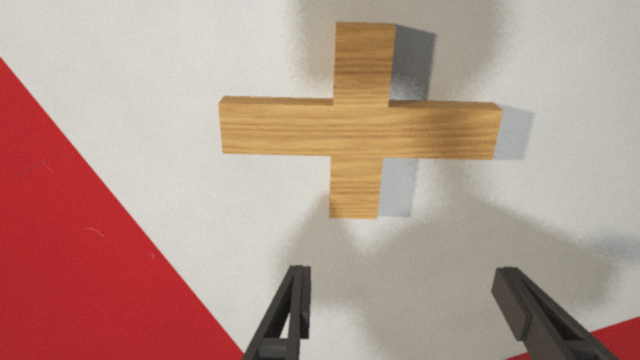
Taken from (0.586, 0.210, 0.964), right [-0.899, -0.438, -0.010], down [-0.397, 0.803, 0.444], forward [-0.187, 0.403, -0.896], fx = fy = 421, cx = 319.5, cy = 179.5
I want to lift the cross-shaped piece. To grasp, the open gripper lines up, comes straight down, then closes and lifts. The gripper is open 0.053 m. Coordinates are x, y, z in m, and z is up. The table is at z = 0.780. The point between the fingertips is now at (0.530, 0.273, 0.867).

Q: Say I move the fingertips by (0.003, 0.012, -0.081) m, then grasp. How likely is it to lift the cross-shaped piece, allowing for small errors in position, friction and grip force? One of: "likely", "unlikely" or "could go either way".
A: likely

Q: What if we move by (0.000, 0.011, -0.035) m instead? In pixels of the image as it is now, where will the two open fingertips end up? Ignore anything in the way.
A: (301, 236) and (442, 237)

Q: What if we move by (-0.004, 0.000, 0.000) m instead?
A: (323, 282) and (504, 283)

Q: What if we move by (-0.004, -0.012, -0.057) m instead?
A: (336, 167) and (468, 168)

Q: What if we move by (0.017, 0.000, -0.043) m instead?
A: (273, 187) and (414, 188)

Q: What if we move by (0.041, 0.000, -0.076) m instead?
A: (230, 130) and (352, 131)
